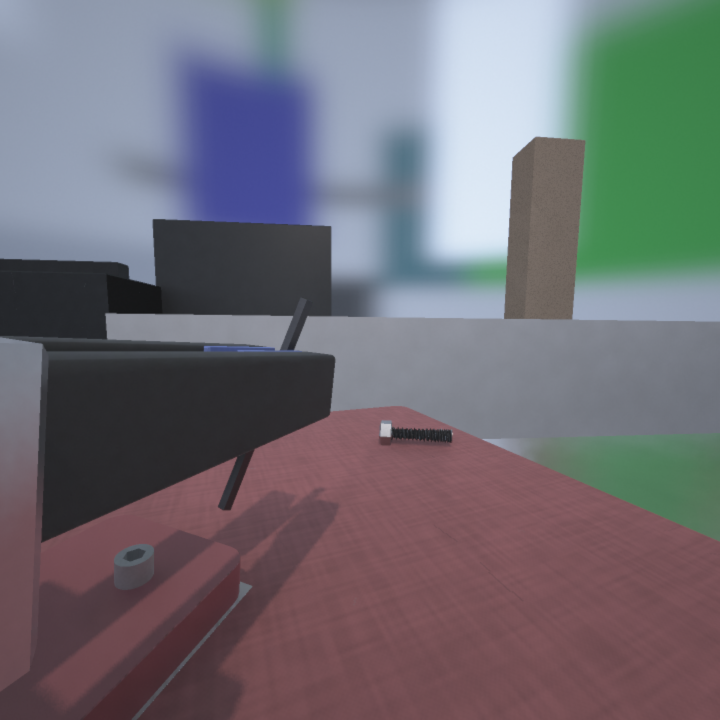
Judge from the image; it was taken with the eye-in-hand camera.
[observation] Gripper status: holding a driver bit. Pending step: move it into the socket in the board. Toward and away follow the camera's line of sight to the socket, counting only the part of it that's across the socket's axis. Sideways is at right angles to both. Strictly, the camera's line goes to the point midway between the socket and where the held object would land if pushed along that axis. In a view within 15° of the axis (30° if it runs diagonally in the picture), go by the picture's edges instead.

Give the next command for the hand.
Swing the driver bit's rear end 18.8° to the left, pivoting on its tip. Move the driver bit 23.1 mm to the left and 4.9 mm nearer to the camera. Then push it straight in.
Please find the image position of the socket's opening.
(134, 554)
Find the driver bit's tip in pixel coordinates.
(224, 507)
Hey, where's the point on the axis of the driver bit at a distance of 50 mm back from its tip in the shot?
(283, 358)
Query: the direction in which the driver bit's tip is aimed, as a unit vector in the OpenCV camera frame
[-0.36, 0.93, -0.02]
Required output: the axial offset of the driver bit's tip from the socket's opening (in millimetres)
6.7 mm
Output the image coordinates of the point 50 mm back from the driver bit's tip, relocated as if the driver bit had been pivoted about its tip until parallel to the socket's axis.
(229, 348)
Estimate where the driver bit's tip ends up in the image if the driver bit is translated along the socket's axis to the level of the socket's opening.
(223, 527)
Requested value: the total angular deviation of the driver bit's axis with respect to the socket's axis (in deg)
18.8°
